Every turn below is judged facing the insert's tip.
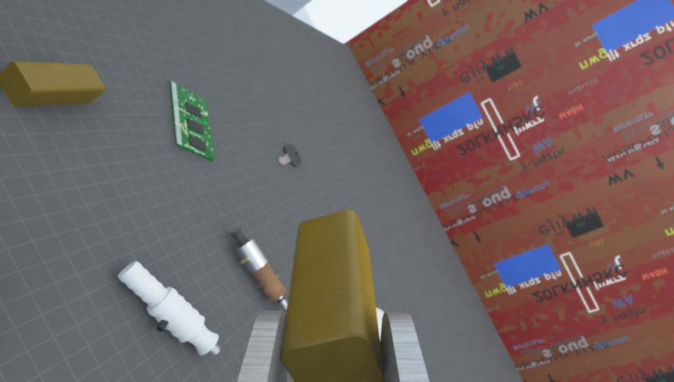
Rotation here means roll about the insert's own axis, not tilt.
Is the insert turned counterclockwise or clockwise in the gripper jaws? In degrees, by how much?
18.2° clockwise
